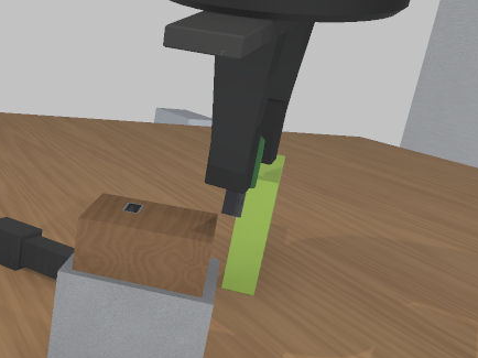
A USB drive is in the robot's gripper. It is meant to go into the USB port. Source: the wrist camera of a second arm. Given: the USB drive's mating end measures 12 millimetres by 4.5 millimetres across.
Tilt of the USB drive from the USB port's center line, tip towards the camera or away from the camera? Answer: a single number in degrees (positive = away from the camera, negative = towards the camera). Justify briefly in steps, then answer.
If it were straight, the USB drive would be seen about 76° from end-on
It's seen about 92° from end-on
Its back end leans 92 - 76 = 16° away from the camera, so its tip points towards the camera
Answer: -16
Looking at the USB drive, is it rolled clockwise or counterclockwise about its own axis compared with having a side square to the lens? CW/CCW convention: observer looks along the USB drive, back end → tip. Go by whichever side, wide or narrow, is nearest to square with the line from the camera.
clockwise
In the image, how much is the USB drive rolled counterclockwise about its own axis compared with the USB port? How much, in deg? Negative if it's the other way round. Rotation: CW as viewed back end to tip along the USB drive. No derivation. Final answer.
-16
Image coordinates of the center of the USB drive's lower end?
(231, 215)
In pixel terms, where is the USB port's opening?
(133, 207)
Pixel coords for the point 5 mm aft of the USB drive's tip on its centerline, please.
(233, 202)
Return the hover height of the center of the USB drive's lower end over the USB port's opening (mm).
4.0
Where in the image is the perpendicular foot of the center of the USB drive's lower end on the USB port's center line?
(134, 198)
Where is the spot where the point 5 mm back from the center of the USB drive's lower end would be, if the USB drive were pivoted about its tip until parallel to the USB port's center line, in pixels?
(233, 202)
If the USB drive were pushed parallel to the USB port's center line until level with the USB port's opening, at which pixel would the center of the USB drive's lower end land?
(229, 225)
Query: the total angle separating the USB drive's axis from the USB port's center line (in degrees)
16
